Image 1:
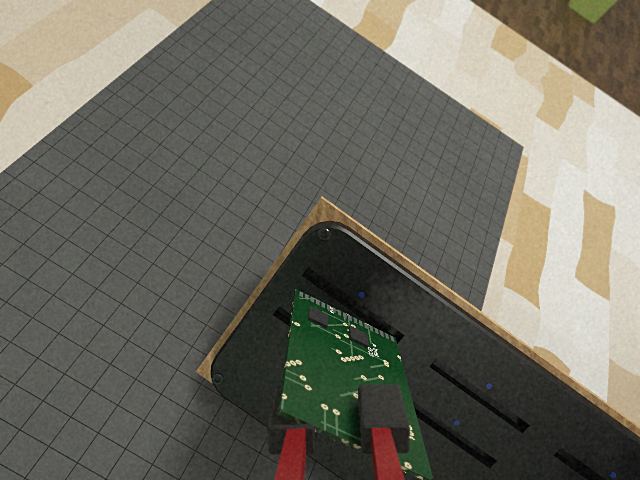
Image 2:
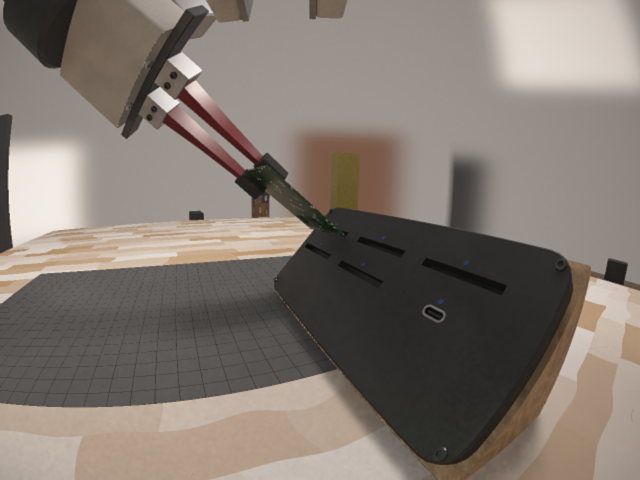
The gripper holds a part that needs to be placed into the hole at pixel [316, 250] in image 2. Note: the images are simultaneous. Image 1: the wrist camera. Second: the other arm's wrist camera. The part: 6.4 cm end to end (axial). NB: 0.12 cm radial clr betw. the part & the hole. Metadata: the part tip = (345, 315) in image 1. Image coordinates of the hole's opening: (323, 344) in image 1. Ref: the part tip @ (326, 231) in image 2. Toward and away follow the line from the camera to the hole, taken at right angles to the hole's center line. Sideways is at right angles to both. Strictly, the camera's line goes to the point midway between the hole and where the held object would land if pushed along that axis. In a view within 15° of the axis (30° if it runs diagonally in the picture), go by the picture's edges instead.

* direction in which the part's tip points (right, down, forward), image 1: [0.01, -0.31, 0.95]
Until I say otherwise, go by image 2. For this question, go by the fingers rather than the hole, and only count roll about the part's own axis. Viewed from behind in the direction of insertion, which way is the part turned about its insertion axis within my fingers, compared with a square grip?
Clockwise
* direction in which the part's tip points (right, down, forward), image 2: [0.66, 0.53, 0.54]
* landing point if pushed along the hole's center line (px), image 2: (329, 234)
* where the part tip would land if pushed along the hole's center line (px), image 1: (345, 312)
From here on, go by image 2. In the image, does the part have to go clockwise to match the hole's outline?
Yes.
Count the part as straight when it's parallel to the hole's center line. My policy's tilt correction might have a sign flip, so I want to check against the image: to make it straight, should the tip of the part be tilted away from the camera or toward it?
The tip should be tilted toward the camera.
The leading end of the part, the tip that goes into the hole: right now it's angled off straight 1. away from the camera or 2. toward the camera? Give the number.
1
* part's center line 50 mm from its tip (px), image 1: (353, 407)
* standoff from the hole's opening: 0.3 cm
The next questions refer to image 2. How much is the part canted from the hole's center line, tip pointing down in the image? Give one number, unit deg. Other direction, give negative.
-1.7
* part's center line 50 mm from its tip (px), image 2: (271, 183)
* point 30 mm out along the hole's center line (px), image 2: (283, 221)
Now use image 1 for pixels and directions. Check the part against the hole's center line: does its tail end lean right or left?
right
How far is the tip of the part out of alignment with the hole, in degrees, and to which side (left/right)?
5.6 degrees, left
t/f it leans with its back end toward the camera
false
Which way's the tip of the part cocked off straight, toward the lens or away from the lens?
Toward
